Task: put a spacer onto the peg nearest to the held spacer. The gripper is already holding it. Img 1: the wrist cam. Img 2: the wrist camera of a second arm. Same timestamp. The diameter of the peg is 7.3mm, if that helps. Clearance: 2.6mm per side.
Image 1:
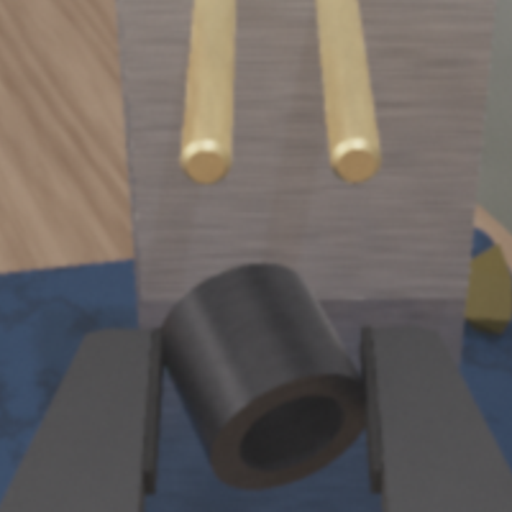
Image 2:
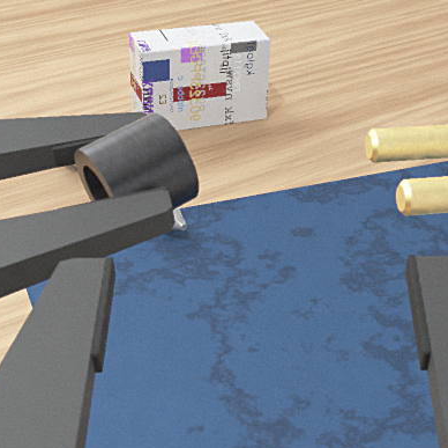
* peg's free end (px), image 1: (205, 166)
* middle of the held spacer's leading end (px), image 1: (234, 321)
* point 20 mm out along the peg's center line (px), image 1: (201, 240)
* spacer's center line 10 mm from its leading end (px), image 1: (266, 384)
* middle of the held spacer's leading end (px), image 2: (174, 155)
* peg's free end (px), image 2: (368, 146)
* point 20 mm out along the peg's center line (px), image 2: (279, 151)
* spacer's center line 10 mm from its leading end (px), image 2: (131, 177)
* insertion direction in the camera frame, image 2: [0.98, -0.09, 0.19]
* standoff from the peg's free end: 43.1 mm
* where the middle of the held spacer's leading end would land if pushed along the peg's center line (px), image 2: (377, 142)
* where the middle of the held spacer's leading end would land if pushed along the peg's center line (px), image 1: (237, 144)
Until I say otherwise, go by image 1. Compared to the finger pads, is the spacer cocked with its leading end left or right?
left
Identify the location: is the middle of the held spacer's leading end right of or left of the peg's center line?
right
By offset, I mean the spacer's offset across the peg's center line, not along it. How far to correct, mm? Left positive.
4.4 mm
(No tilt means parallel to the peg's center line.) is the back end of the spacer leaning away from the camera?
yes
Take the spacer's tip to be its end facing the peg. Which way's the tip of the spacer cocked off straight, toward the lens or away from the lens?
Toward
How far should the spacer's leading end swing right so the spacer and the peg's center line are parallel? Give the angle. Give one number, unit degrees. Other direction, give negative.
22
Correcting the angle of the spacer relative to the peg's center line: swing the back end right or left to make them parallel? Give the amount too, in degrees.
left, 22°
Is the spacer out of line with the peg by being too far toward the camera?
Yes
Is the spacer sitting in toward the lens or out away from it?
in
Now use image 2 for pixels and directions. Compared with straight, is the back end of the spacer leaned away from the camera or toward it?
Toward the camera
